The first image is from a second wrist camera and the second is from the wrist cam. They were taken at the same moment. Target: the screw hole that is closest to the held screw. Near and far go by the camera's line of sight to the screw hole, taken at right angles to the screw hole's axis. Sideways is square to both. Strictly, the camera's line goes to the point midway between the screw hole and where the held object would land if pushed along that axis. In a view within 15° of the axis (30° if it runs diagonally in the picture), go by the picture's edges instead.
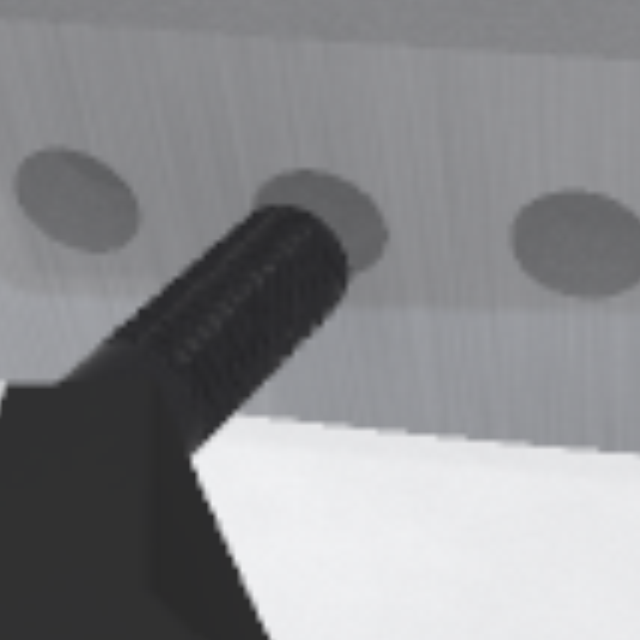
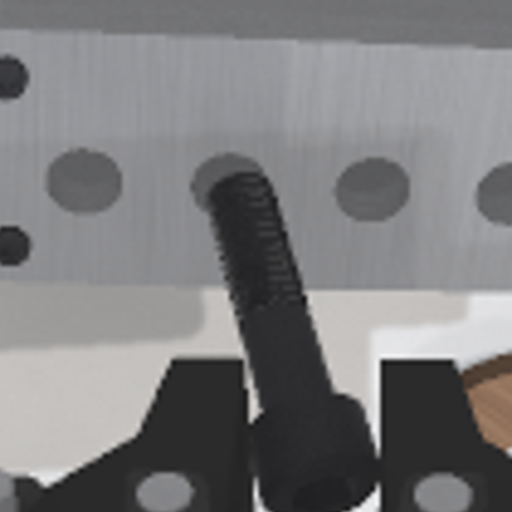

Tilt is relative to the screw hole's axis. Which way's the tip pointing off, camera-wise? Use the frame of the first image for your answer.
Away from the camera.
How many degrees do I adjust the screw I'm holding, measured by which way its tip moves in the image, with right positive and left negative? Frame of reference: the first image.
-16°
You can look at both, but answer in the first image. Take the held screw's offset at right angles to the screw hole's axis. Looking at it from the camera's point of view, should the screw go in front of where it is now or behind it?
front
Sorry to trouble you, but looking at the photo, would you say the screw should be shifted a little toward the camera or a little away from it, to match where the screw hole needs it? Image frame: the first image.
toward
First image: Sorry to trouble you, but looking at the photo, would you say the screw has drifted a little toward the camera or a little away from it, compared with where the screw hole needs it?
away
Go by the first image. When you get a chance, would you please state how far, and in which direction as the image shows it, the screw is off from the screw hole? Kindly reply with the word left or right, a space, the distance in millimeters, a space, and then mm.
left 1 mm
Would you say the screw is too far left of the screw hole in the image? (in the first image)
Yes
